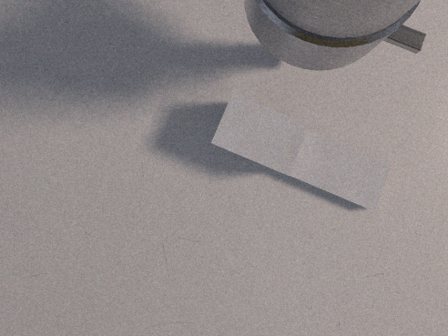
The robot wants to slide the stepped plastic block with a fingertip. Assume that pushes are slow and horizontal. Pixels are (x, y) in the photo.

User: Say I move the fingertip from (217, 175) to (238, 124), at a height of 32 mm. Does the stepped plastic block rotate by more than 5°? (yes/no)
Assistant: yes
